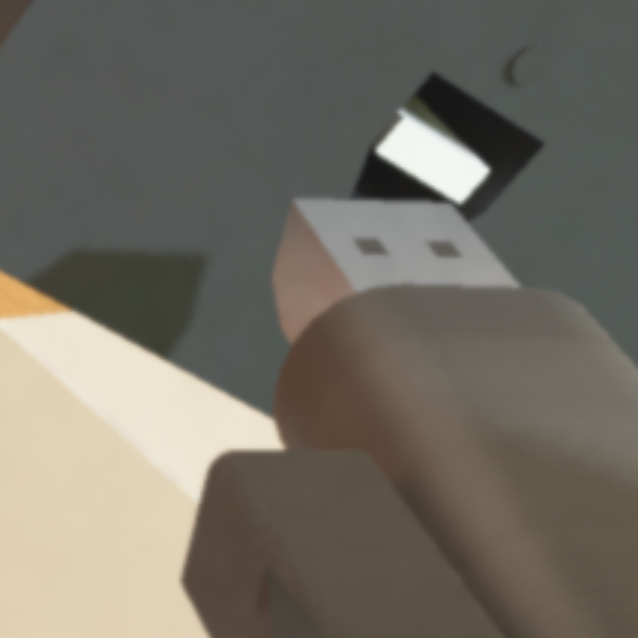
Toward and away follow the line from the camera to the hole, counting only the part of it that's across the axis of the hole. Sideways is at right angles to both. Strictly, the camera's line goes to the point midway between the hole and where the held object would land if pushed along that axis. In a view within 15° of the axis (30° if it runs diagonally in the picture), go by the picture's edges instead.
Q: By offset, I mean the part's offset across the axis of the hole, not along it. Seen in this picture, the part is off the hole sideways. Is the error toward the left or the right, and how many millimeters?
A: Toward the left, 6.3 mm
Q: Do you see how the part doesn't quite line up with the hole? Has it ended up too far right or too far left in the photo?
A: It's ended up too far left.
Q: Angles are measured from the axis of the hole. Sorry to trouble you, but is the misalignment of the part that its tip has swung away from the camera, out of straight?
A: Yes
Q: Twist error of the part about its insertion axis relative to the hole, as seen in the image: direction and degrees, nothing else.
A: counterclockwise 28.0°
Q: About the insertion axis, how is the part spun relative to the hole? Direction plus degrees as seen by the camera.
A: CCW 28.0°
